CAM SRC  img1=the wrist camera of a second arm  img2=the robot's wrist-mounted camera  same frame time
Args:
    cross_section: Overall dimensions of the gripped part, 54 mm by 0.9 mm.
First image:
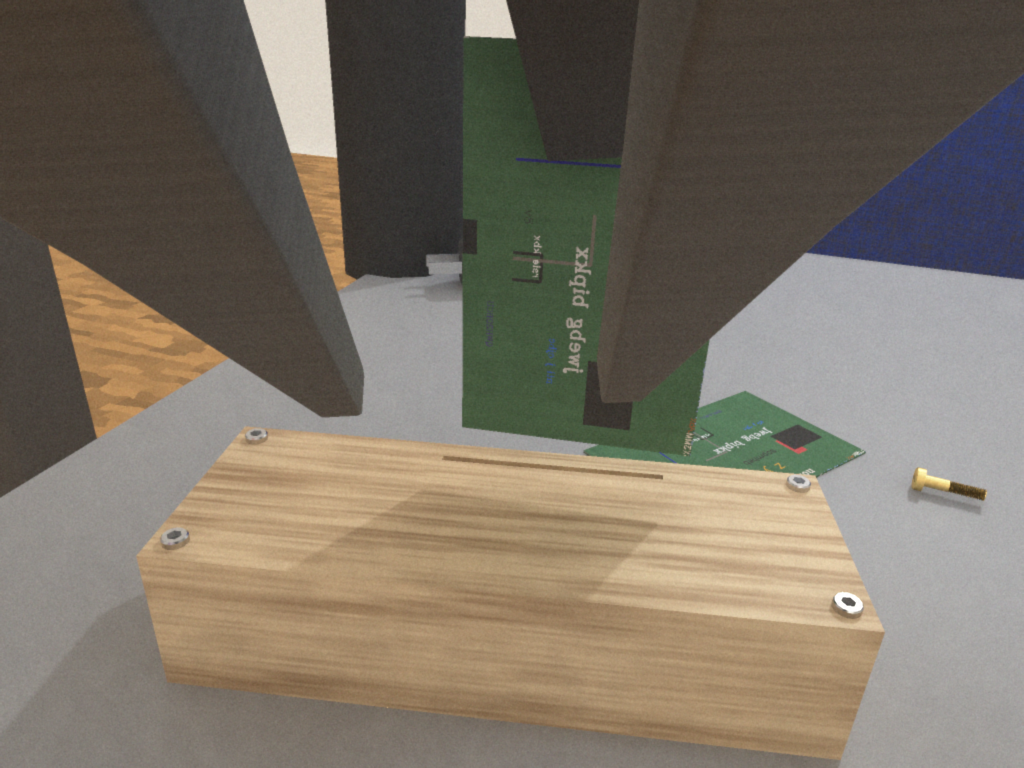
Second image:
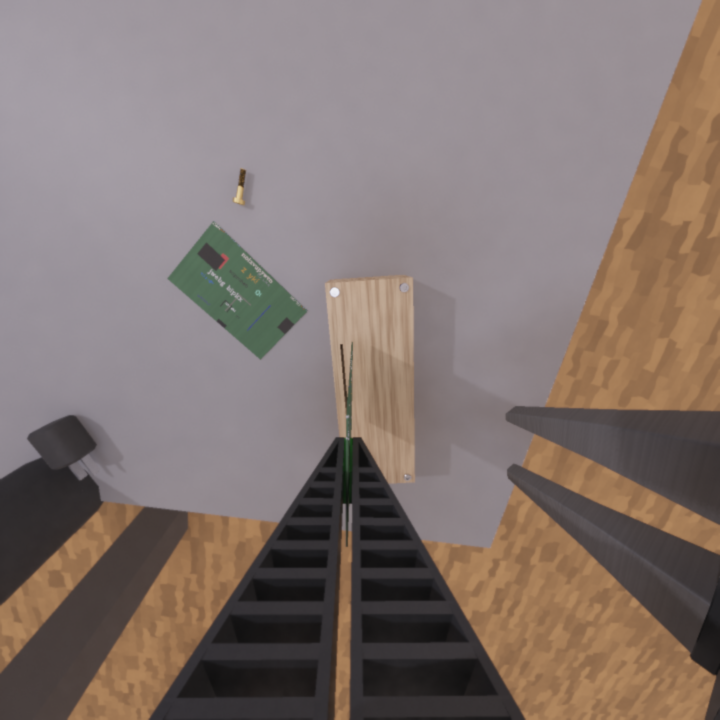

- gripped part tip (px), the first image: [573, 440]
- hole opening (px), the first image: [551, 467]
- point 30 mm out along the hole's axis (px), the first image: [558, 358]
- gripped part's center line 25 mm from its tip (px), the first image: [581, 344]
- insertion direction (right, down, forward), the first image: [-0.03, 0.89, 0.45]
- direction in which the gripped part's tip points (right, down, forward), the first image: [-0.03, 0.89, 0.45]
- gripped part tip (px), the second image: [351, 383]
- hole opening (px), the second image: [344, 384]
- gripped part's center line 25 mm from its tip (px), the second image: [350, 402]
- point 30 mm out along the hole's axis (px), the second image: [342, 405]
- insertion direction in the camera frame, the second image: [-0.01, -0.29, 0.96]
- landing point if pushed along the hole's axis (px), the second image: [352, 376]
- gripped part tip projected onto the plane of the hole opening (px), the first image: [570, 481]
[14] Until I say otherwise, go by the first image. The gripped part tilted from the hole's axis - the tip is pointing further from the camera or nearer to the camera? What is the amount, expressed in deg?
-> 0°
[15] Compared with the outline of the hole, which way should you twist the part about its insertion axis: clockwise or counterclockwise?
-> Twist it counterclockwise.
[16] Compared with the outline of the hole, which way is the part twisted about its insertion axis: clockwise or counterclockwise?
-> It's twisted clockwise.
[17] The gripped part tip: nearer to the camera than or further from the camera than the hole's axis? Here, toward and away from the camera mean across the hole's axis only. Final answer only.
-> nearer
